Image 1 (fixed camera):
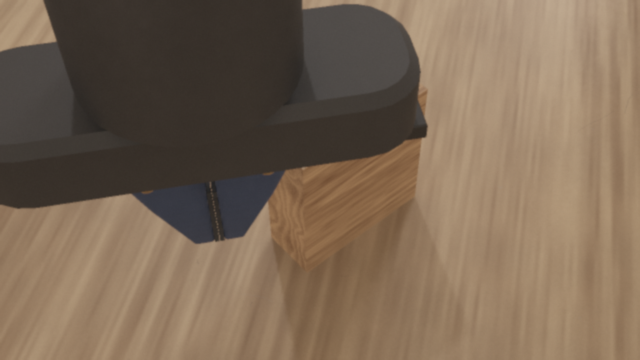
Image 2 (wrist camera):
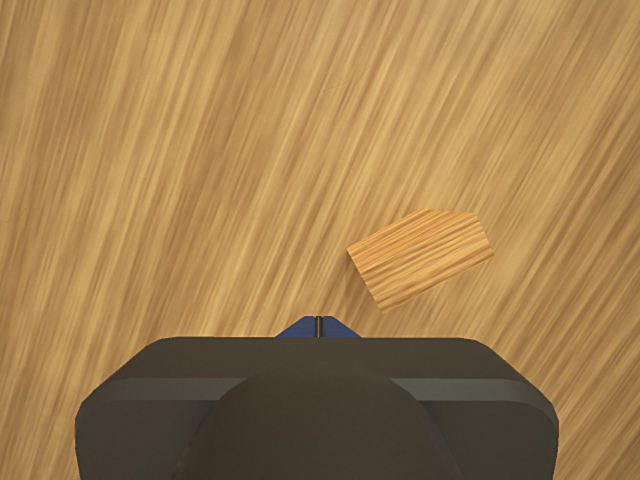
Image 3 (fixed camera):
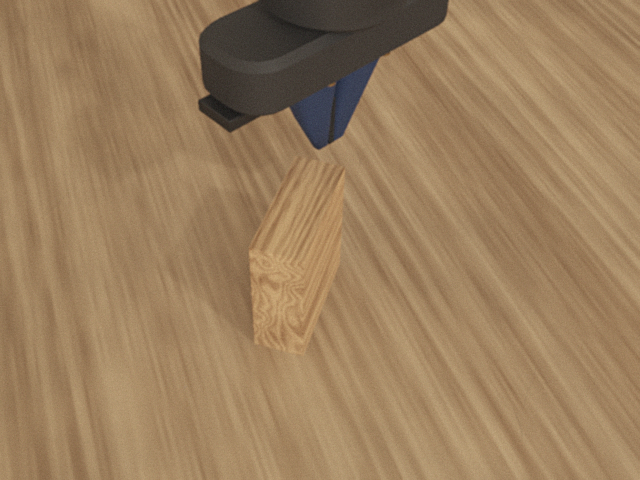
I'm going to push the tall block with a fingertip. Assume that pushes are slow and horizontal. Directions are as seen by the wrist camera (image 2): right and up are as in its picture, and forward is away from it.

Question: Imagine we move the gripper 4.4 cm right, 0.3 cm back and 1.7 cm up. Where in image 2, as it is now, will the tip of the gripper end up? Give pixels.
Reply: (398, 289)

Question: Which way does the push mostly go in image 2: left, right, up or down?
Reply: right

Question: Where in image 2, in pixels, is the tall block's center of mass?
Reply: (404, 251)

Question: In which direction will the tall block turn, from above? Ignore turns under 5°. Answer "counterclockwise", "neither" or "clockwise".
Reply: counterclockwise

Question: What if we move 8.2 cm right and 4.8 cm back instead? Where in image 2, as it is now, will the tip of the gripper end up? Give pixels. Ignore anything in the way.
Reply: (542, 362)

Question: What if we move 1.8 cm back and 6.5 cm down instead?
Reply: (318, 467)
